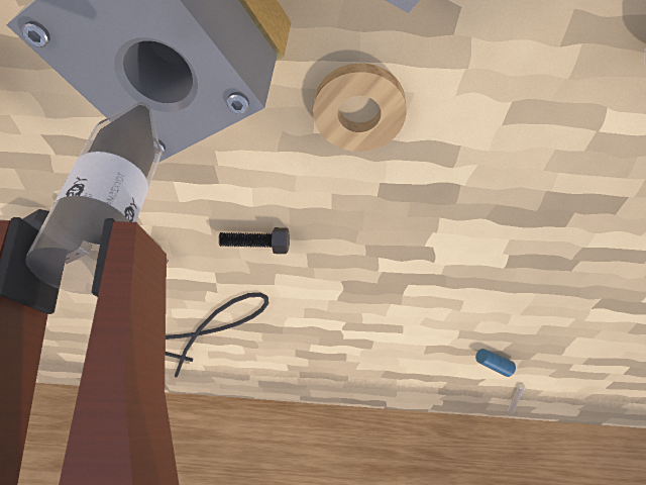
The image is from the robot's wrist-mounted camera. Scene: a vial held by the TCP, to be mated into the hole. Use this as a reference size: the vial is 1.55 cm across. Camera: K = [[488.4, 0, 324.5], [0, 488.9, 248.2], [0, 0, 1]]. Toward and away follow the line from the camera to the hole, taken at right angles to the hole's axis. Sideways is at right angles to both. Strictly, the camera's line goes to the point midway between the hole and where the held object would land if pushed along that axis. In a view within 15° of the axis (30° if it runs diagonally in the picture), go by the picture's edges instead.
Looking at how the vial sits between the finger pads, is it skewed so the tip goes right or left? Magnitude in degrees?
1.8° right
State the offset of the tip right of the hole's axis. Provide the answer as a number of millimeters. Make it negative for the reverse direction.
1
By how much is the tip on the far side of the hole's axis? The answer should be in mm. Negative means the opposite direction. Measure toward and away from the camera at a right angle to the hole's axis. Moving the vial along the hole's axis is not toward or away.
-4
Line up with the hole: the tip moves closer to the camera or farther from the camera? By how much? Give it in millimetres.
4 mm farther
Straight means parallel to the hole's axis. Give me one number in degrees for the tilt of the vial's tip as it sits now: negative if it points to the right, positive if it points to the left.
+1.6°
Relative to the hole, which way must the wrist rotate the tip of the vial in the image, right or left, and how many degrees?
Right, 1.6 degrees
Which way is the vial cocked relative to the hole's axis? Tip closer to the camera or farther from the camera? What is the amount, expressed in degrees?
1.3° closer
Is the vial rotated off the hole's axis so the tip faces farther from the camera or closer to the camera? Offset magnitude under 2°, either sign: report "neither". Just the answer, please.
neither
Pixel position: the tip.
(143, 108)
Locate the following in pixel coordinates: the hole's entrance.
(156, 77)
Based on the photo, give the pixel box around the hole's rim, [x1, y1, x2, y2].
[121, 44, 191, 106]
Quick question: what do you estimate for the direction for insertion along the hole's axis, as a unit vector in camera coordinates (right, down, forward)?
[0.06, -0.77, 0.64]
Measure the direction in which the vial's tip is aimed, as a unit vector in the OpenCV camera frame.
[0.05, -0.79, 0.61]
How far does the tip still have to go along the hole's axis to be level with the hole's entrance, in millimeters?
19 mm
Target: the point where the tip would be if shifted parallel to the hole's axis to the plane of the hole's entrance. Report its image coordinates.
(163, 68)
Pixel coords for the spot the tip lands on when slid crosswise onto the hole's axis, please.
(136, 117)
